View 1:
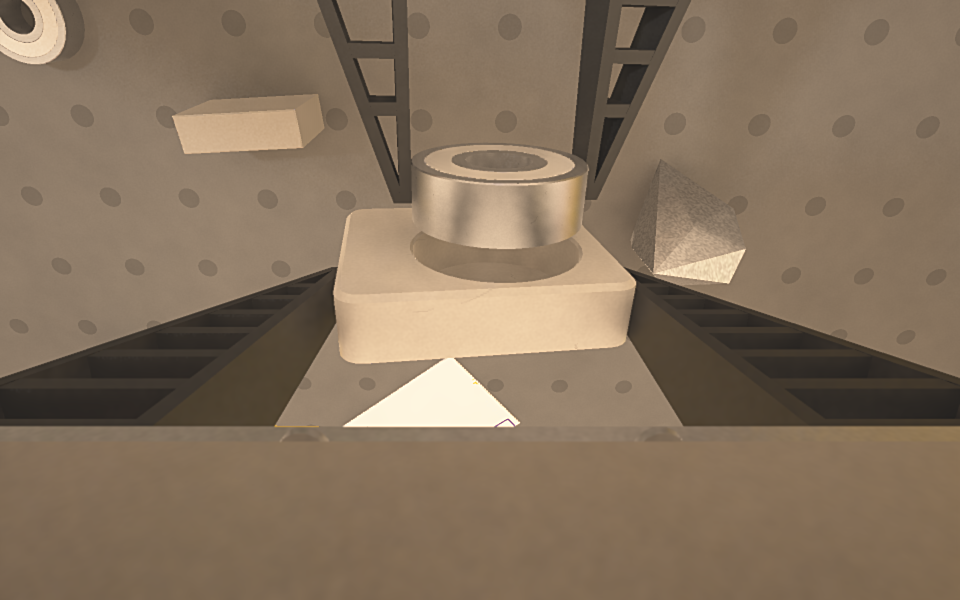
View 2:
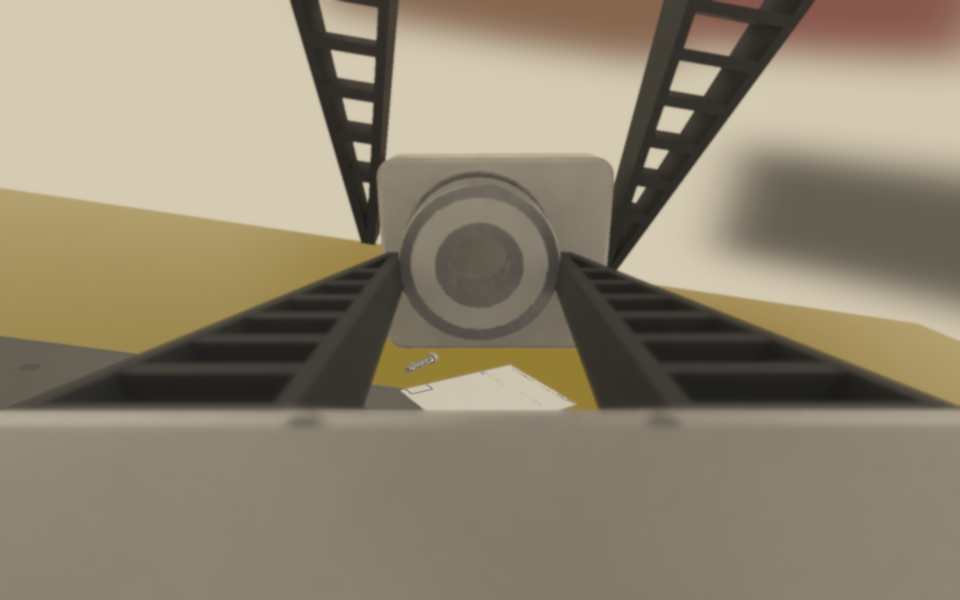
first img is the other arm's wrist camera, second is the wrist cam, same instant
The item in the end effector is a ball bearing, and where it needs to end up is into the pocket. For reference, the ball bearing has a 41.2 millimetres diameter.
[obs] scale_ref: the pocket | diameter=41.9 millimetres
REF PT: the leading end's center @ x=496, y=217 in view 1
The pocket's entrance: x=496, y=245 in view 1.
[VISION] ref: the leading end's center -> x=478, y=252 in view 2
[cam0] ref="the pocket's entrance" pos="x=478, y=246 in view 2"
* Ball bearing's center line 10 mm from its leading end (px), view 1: x=498, y=176
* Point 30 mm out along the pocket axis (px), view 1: x=501, y=122
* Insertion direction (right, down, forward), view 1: [-0.03, 0.89, 0.46]
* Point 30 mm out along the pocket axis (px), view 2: x=478, y=277
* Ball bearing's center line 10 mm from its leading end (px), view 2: x=479, y=262
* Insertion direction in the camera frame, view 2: [0.00, -0.33, 0.94]
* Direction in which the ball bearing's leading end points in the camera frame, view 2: [0.00, -0.33, 0.94]
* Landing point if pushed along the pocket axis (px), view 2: x=478, y=245
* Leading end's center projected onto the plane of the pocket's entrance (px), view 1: x=495, y=245
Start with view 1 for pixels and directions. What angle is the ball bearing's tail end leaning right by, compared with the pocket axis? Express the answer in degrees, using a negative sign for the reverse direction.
0
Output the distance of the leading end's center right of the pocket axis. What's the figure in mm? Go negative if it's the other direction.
-0.2
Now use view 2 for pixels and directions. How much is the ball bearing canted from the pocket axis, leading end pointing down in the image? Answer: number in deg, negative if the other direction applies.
0
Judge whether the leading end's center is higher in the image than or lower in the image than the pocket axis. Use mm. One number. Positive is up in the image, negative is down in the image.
0.1
